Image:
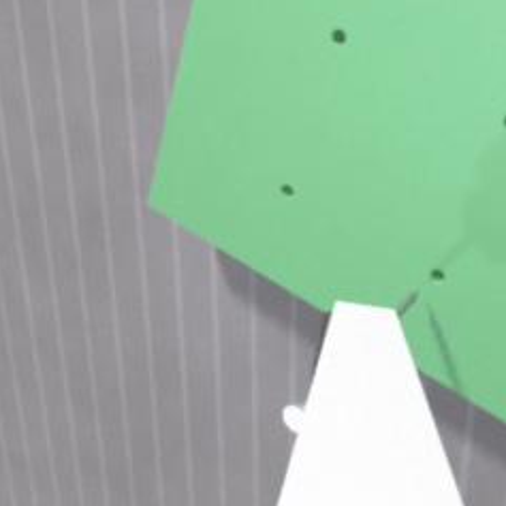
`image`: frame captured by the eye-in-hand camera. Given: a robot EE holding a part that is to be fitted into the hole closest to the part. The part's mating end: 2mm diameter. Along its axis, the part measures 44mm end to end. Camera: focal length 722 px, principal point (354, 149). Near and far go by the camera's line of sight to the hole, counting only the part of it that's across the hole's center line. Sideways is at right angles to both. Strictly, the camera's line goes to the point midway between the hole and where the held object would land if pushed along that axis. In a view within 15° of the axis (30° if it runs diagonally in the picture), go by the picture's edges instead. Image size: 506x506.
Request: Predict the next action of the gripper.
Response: Swing the part's back end 5° to the right, pivoting on its tip. Move the part 2 mm to the right and 4 mm toward the viewer. Then push it straight in.
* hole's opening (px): (437, 276)
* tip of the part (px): (418, 290)
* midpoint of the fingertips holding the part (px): (355, 342)
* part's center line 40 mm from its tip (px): (308, 405)
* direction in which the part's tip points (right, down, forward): [0.49, -0.28, 0.82]
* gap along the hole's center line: 2 mm
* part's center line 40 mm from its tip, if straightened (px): (328, 417)
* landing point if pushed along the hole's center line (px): (420, 287)
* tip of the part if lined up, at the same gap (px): (434, 280)
